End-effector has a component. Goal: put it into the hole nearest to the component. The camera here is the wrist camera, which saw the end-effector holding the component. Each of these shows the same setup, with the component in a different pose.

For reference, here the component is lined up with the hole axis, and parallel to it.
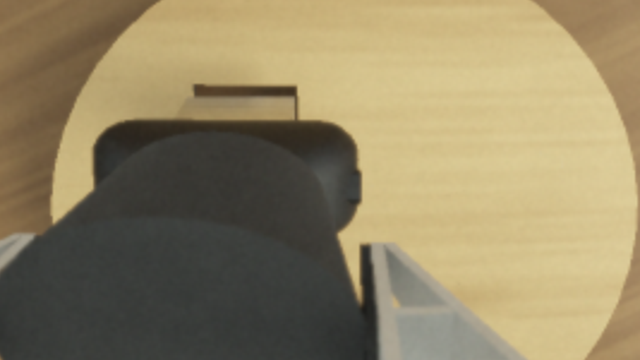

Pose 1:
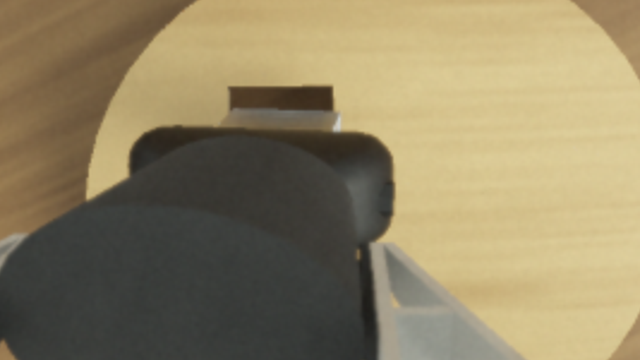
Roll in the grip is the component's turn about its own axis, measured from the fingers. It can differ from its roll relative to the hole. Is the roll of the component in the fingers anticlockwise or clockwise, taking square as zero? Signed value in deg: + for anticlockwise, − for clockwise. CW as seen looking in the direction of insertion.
0.1
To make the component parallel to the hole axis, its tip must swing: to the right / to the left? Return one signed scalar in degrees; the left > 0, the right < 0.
7.3
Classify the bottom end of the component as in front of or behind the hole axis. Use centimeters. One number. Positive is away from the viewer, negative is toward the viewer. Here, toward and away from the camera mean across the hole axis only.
0.18
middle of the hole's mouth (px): x=281, y=115
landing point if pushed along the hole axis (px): x=290, y=125

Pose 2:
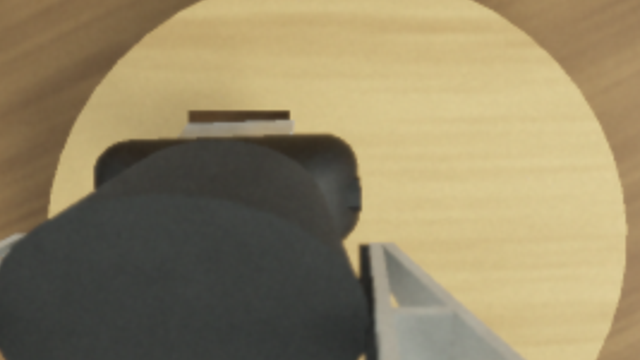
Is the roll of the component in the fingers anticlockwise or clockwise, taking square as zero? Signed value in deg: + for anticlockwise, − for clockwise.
2.6
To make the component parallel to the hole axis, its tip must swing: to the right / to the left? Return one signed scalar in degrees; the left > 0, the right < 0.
0.0
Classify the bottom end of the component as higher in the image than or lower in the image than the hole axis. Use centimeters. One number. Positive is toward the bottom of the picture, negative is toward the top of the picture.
-0.02
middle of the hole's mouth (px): x=239, y=140
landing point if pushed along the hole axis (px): x=248, y=139

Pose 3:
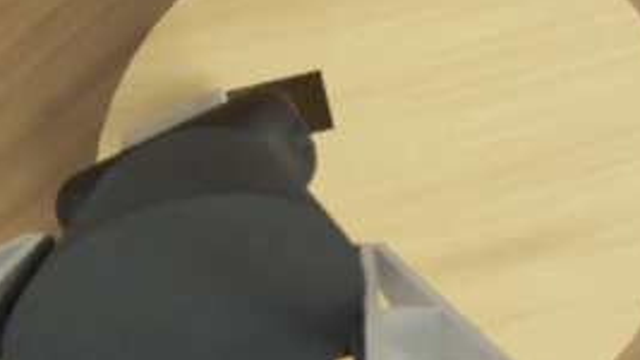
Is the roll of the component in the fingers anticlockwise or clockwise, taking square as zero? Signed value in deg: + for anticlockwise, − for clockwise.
24.6
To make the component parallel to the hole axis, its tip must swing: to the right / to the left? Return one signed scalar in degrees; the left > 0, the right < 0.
-4.6
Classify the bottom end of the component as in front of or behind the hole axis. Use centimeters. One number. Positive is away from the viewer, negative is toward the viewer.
0.73
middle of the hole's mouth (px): x=275, y=111
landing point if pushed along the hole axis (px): x=188, y=132

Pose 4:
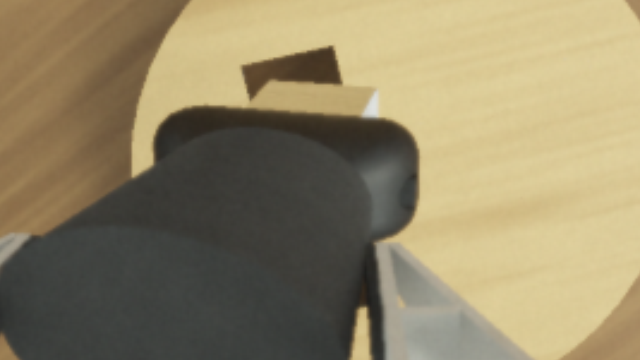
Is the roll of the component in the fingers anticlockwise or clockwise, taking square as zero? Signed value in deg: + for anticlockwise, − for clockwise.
0.4
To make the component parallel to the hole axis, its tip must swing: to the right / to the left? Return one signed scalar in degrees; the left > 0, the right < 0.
12.8
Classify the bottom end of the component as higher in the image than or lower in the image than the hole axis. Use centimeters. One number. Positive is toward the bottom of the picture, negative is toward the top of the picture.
-0.09
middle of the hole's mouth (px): x=293, y=82
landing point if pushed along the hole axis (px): x=326, y=78

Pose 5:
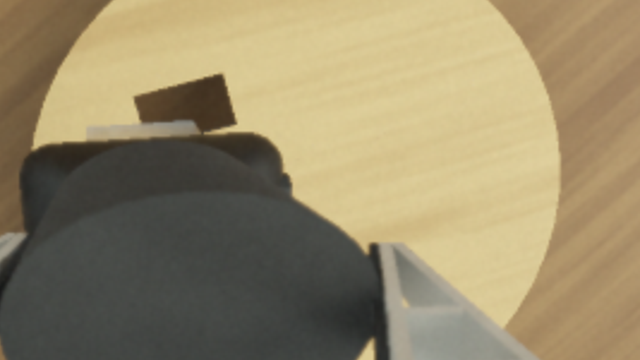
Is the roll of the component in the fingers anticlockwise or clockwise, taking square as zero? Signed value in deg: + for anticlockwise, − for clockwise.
0.7
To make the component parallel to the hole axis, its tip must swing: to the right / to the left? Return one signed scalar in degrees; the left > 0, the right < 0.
-8.2
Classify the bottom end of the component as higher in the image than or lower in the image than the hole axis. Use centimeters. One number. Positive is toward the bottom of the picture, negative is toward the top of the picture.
0.17
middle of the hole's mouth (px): x=185, y=110
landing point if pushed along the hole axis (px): x=149, y=118

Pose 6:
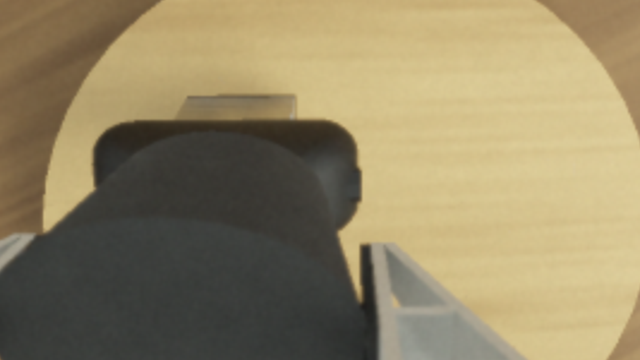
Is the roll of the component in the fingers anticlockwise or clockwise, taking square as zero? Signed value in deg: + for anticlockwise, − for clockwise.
1.0
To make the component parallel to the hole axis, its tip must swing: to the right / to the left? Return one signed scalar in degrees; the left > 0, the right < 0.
0.0
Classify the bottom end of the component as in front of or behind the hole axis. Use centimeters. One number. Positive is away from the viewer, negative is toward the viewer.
-0.01
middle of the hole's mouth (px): x=242, y=126
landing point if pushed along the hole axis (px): x=242, y=125
